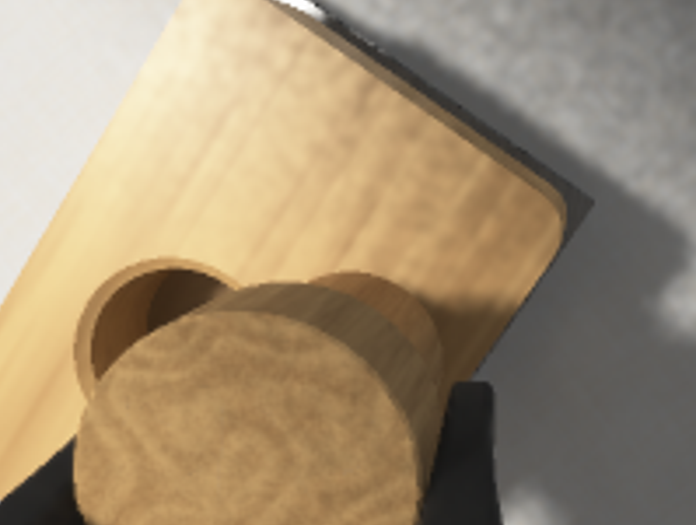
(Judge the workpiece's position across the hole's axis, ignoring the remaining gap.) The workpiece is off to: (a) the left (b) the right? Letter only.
b
